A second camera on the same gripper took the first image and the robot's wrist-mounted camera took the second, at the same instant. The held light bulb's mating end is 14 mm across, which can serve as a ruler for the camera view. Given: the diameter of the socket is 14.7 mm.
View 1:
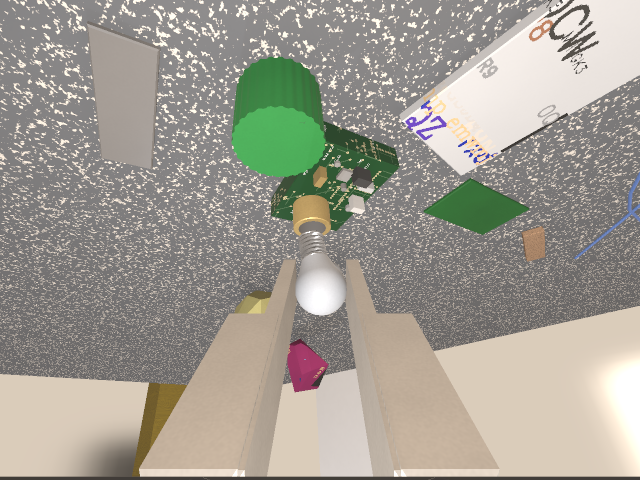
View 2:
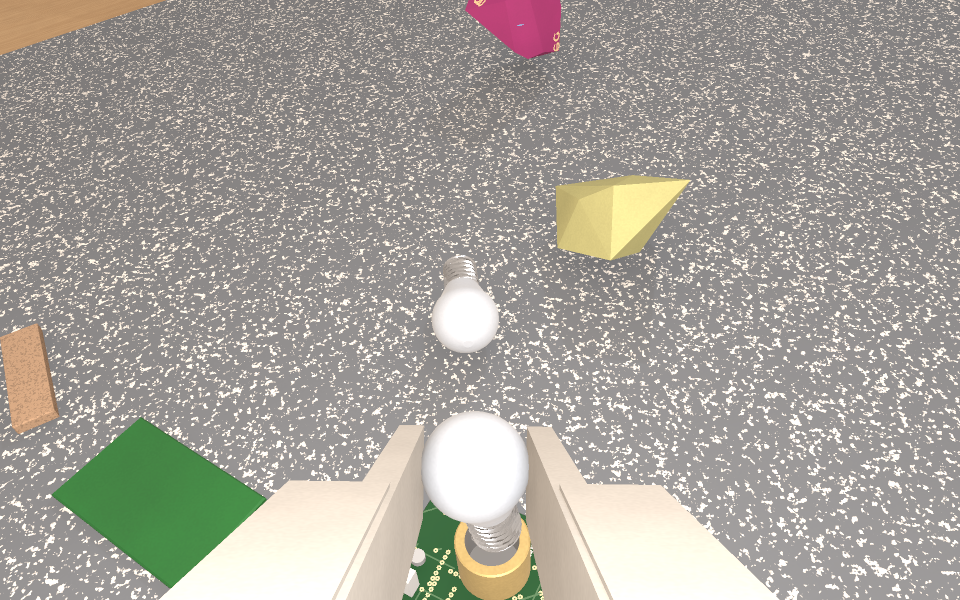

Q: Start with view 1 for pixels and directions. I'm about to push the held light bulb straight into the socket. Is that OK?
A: Not yet. Tilt the held light bulb's rear end 7 deg left, pivoting on its leading end. Move the held light bulb 1.4 mm right and 0.5 mm toward the camera. Then push it straight in.
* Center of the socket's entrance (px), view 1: (312, 228)
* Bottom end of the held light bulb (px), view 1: (310, 237)
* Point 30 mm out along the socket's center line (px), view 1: (315, 280)
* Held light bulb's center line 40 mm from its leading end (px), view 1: (325, 308)
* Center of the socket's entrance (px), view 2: (492, 539)
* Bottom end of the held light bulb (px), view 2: (496, 528)
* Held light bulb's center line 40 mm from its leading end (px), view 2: (466, 441)
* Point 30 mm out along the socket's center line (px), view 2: (486, 478)
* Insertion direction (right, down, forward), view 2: [0.06, 0.71, 0.70]
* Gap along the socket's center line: 4.7 mm
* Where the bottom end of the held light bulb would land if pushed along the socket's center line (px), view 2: (497, 537)
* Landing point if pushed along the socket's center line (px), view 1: (309, 229)
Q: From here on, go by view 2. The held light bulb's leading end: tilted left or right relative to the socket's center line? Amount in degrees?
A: Right, 7 deg
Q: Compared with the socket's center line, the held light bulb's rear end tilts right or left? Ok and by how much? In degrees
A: Left, 7 deg
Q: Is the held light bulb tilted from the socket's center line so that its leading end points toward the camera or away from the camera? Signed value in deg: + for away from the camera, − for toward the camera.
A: -1
